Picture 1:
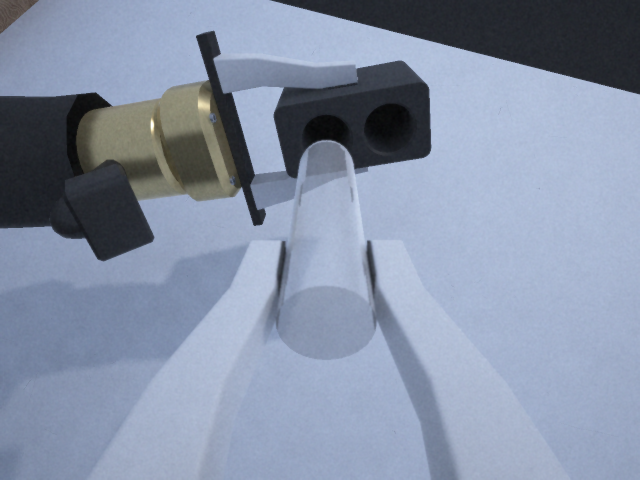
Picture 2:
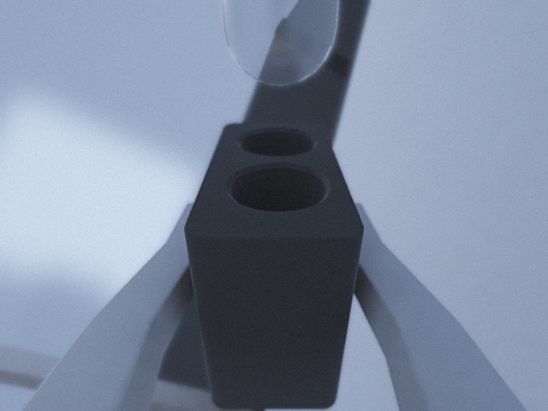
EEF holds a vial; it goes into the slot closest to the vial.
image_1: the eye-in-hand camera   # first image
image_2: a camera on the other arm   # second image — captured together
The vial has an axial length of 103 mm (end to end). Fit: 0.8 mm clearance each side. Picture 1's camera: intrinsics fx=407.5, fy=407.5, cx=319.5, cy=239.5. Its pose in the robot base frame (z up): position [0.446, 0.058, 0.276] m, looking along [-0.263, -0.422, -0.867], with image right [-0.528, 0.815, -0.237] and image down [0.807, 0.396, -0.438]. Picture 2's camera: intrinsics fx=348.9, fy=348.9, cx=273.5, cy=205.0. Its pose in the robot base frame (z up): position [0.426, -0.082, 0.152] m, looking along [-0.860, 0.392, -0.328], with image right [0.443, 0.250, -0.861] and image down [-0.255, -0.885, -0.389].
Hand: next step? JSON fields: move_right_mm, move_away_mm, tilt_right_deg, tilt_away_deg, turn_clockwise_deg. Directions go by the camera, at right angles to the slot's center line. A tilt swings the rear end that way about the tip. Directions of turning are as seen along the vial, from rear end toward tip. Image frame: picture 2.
{"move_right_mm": -0.2, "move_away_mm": 0.0, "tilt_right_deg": 0, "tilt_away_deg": 0, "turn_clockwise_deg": 0}
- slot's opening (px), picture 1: (326, 140)
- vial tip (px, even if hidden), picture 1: (326, 158)
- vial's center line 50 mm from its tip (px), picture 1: (326, 212)
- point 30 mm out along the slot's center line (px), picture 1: (326, 163)
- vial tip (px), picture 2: (279, 84)
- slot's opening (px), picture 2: (278, 183)
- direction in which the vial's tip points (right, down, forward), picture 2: [0.00, 0.86, 0.51]
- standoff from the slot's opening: 24 mm
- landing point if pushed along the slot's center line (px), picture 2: (278, 183)
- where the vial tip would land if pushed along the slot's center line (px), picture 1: (326, 140)
